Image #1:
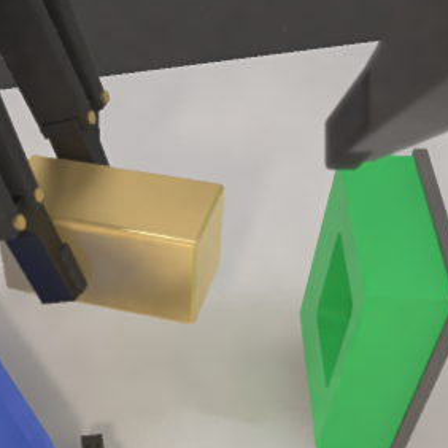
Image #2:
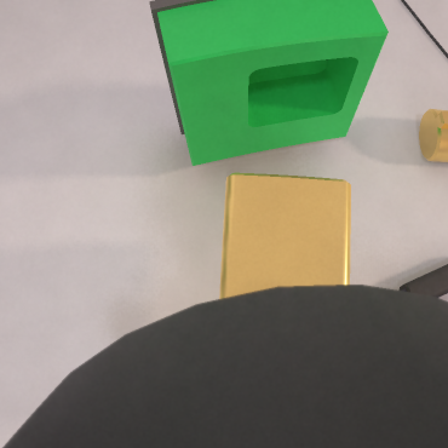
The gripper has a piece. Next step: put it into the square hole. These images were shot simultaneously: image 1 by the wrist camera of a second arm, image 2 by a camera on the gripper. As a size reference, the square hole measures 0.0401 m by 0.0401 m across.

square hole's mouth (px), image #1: (333, 310)
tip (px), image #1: (209, 255)
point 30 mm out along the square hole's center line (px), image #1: (245, 306)
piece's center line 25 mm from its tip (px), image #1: (142, 243)
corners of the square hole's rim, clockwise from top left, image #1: (339, 226), (353, 307), (326, 392), (315, 313)
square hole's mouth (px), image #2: (300, 93)
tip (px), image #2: (285, 194)
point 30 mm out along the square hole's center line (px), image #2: (322, 160)
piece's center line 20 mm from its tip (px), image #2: (283, 253)
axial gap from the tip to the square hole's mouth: 42.9 mm
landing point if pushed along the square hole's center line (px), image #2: (254, 91)
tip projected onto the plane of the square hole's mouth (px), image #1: (331, 261)
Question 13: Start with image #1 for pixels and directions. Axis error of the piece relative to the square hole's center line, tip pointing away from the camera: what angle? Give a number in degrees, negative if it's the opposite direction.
-15
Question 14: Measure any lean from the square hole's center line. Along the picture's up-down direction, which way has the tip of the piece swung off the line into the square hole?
Downward
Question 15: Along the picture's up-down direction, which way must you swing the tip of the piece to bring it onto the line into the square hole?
Upward
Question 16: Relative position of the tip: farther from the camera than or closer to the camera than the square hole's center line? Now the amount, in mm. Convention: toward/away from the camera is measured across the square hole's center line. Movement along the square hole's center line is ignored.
8.9 mm farther
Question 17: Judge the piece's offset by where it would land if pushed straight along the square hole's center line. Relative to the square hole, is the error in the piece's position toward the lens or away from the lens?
Away from the lens
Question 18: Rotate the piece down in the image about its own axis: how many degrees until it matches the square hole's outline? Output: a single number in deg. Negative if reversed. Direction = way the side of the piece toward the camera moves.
1
